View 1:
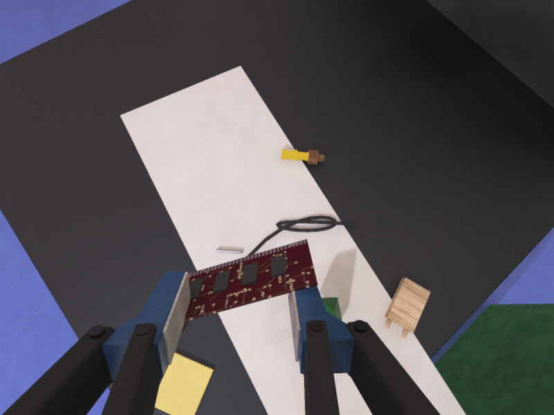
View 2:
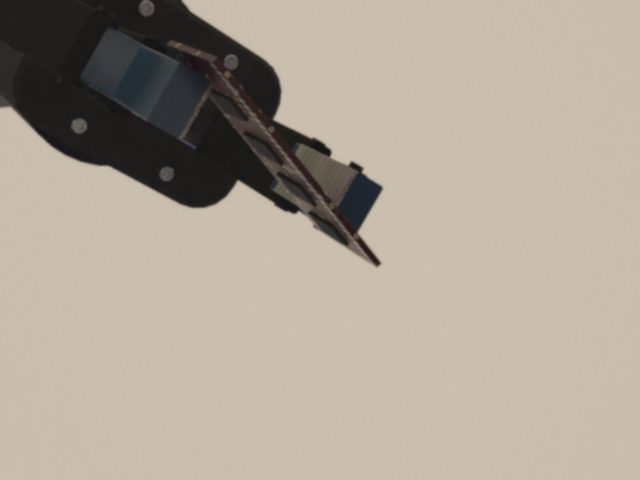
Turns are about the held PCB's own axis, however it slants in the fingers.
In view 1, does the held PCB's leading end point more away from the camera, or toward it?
away
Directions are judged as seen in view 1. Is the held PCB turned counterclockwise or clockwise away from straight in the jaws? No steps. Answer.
counterclockwise
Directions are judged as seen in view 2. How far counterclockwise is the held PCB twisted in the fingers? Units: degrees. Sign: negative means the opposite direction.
-19
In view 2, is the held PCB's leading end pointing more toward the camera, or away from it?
toward
